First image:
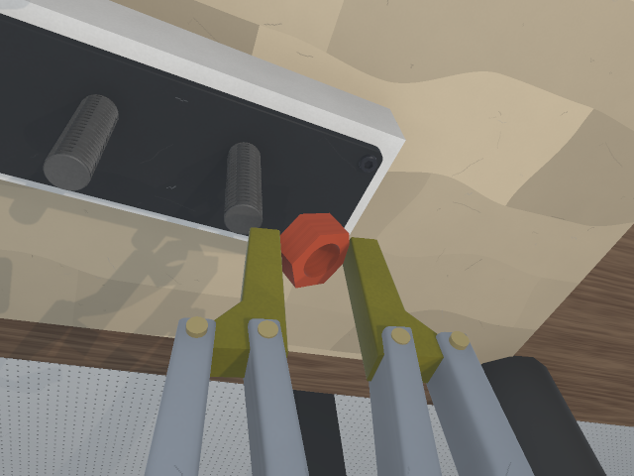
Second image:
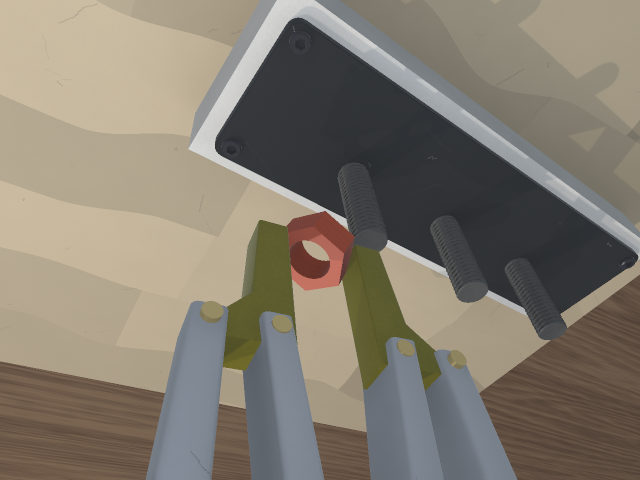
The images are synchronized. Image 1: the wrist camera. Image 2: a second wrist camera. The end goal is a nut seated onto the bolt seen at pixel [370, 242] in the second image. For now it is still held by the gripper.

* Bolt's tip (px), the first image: (243, 220)
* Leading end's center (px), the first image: (303, 239)
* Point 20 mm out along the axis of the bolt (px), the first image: (242, 266)
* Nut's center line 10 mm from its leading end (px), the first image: (321, 260)
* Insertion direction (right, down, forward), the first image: [-0.11, -0.64, 0.76]
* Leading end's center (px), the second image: (321, 242)
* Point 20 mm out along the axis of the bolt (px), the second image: (382, 289)
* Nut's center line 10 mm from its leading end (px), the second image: (309, 259)
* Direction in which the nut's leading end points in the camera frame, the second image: [0.34, -0.48, 0.81]
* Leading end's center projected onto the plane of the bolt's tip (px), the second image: (319, 229)
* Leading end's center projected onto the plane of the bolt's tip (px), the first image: (301, 226)
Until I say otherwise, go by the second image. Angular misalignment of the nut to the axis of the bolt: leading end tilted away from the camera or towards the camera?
Away
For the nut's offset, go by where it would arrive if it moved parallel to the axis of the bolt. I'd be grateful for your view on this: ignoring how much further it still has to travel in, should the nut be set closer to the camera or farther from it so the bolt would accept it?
farther
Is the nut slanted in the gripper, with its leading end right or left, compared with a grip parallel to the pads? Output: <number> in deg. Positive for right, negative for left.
28
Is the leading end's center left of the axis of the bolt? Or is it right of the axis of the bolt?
Left
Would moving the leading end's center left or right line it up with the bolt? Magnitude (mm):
14.7 mm right
